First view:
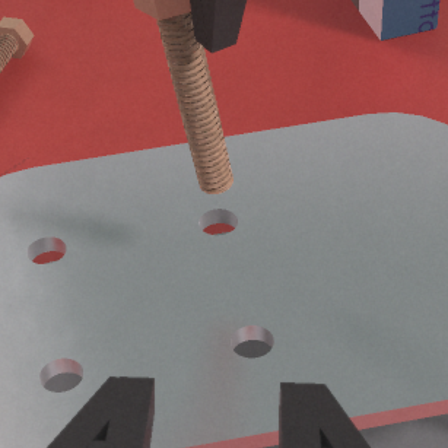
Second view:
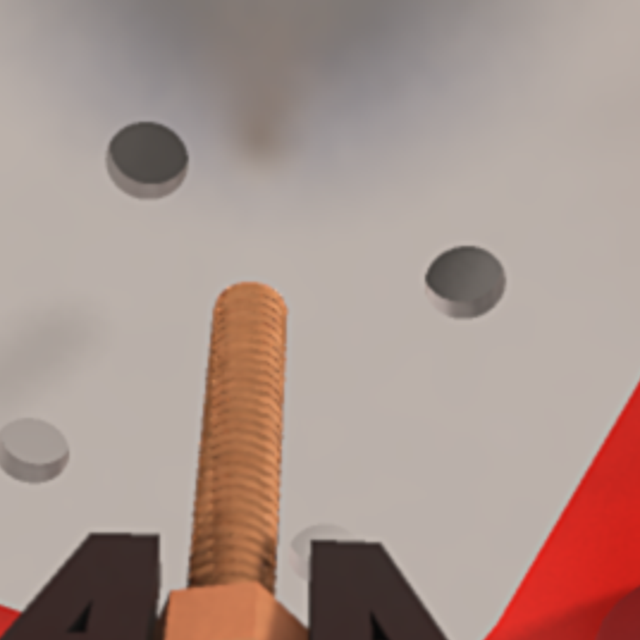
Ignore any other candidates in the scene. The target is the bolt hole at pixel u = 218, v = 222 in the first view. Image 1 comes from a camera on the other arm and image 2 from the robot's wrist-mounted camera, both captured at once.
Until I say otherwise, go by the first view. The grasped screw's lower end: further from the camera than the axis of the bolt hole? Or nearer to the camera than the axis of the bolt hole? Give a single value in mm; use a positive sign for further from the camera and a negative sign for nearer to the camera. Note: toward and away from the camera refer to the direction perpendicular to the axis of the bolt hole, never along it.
-11
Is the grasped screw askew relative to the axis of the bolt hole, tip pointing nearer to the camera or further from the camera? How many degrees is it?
Further, 3 deg
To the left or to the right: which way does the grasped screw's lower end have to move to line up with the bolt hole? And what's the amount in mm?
0 mm
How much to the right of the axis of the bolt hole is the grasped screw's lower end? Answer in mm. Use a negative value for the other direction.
0
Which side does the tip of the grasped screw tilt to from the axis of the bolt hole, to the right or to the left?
Right
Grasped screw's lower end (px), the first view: (216, 182)
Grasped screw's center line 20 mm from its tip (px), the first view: (194, 89)
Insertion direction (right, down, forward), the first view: [0.06, 0.70, 0.71]
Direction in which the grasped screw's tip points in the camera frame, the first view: [0.18, 0.64, 0.74]
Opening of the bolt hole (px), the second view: (147, 161)
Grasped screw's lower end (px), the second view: (250, 310)
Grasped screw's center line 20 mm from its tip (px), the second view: (239, 469)
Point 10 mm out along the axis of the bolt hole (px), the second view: (137, 205)
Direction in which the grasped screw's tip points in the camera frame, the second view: [0.05, -0.60, 0.80]
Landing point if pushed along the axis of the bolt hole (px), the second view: (255, 217)
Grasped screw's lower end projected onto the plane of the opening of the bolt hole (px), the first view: (222, 262)
